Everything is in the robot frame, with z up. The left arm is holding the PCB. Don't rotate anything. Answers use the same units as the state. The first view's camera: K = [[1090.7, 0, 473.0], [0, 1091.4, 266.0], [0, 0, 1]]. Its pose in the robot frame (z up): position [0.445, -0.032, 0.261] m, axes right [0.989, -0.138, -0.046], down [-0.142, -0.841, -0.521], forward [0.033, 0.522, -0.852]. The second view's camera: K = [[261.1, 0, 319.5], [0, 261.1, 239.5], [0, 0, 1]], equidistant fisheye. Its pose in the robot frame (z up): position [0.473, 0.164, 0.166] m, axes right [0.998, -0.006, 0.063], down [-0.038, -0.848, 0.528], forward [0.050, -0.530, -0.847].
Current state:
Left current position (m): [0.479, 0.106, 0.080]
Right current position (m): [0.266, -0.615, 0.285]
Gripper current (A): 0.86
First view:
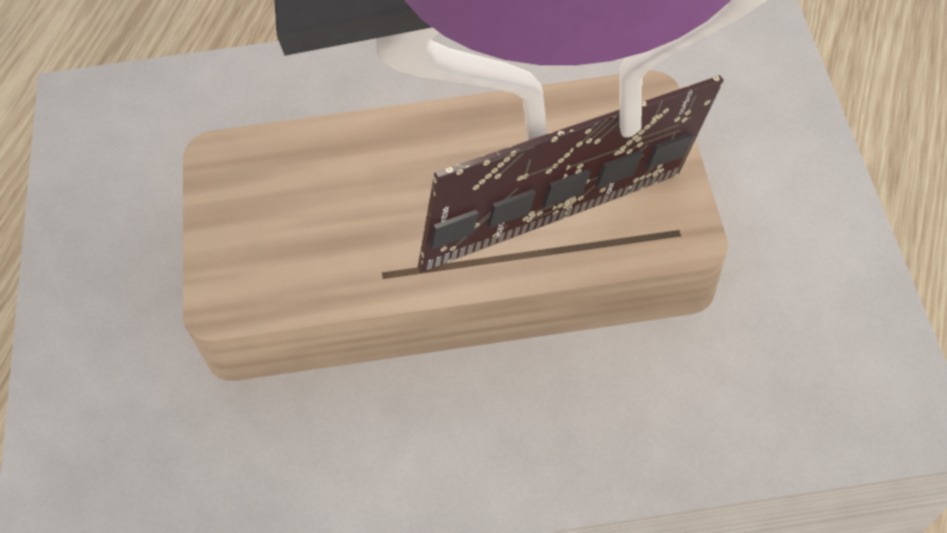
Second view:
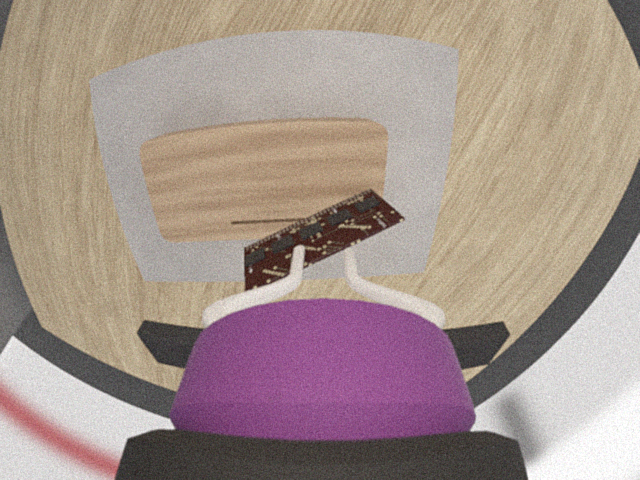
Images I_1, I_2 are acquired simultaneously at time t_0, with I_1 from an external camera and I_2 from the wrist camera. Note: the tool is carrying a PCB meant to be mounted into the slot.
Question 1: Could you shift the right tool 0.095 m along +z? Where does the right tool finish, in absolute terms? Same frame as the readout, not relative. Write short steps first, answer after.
Now at [0.266, -0.615, 0.285]
Move by [0.000, 0.000, 0.095]
x: 0.266 + 0.000 = 0.266
y: -0.615 + 0.000 = -0.615
z: 0.285 + 0.095 = 0.380
So: [0.266, -0.615, 0.380]
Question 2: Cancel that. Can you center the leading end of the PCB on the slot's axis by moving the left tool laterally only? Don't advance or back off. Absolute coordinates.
[0.473, 0.102, 0.080]
